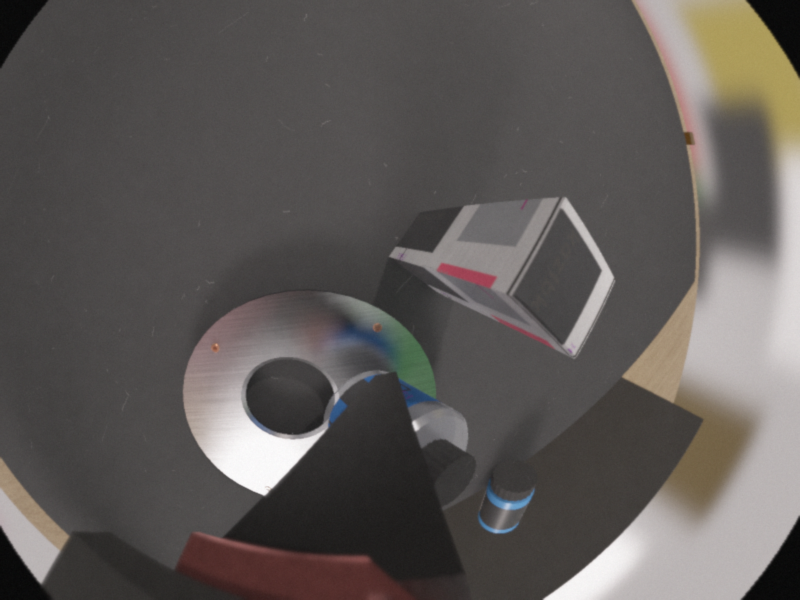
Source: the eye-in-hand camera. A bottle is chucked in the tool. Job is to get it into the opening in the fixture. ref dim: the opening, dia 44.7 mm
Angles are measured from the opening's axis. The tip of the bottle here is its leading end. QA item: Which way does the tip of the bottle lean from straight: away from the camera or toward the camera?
The tip leans 3° away from the camera.
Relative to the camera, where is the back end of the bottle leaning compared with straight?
Toward the camera
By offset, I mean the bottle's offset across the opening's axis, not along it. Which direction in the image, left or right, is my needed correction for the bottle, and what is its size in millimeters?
Left, 34 mm
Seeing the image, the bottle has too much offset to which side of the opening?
The right
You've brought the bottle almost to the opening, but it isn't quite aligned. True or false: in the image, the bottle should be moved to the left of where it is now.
True
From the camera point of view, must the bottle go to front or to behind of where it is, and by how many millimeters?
To front, 2 mm
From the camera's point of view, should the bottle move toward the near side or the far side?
Toward the near side.
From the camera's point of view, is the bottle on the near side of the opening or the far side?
The far side.
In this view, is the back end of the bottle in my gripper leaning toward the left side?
No
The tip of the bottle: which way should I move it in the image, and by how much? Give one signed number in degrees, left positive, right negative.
-18°
